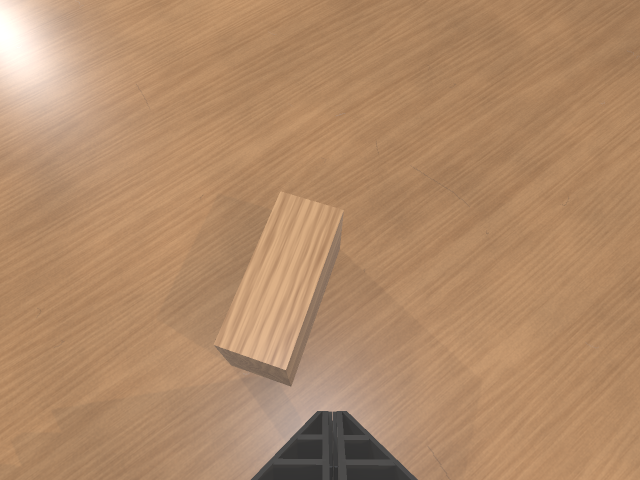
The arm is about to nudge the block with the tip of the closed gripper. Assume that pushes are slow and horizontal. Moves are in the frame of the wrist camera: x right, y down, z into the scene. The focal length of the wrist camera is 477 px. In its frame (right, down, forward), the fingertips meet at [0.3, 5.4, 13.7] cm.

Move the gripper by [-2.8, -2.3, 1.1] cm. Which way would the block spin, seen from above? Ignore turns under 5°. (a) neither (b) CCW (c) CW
c

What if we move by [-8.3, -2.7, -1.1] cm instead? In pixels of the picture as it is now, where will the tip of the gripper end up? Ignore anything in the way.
[15, 339]

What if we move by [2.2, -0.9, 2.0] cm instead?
[395, 375]
